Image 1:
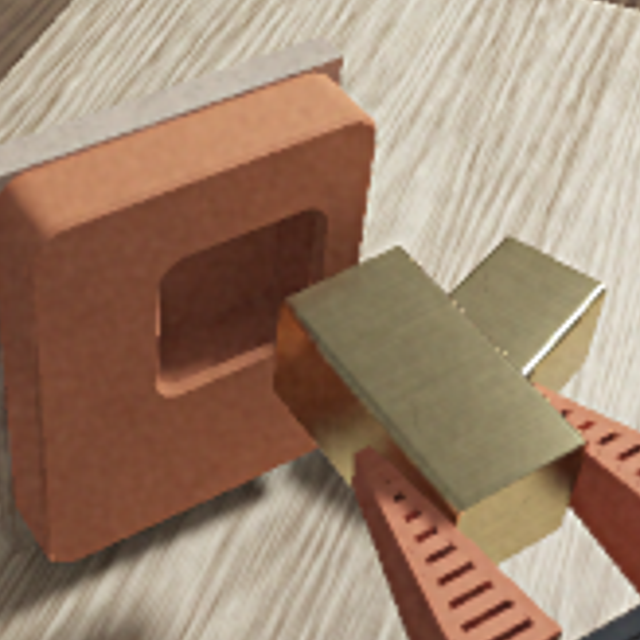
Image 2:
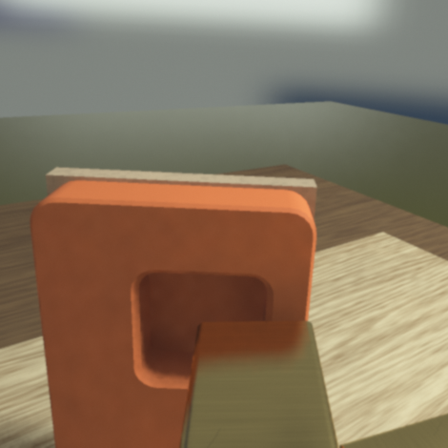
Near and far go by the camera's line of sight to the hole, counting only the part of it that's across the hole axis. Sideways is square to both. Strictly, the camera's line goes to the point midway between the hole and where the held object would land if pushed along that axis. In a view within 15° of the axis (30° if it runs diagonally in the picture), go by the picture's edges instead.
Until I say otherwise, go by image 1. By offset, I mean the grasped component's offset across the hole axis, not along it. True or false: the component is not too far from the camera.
False
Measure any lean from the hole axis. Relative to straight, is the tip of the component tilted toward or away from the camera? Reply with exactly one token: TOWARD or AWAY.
TOWARD
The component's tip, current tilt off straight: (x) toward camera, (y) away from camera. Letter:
x
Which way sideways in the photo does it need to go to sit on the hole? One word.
left
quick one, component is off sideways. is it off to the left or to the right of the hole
to the right
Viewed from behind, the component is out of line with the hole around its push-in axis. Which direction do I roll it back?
Clockwise
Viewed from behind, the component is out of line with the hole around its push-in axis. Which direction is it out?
Counterclockwise
